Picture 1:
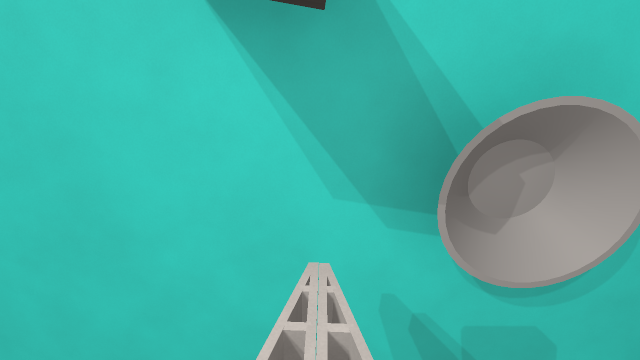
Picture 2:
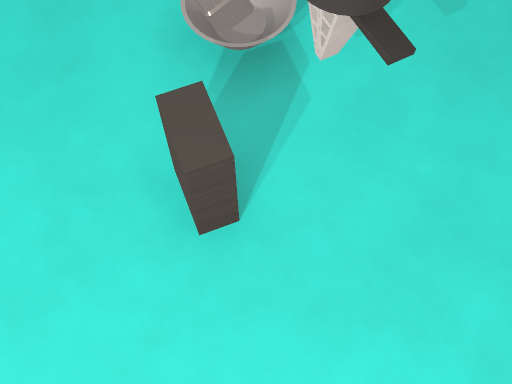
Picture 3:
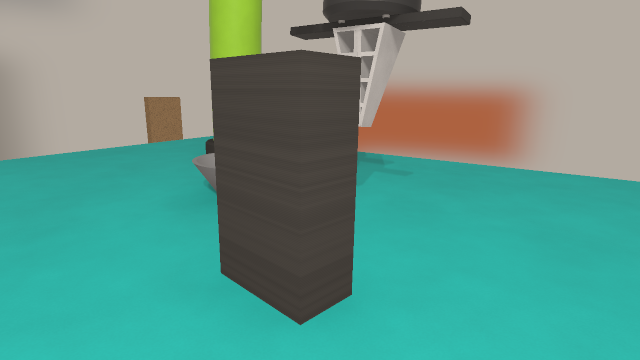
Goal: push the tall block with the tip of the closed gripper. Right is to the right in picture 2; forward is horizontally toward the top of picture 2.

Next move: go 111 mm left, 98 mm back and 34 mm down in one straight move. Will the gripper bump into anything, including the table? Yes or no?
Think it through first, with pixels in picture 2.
Path of the gripper's tip: (326, 53) to (168, 199)
Height above the table: 64 mm to 31 mm
After 91 mm, a finger hits the tall block at (202, 82).
Answer: Yes
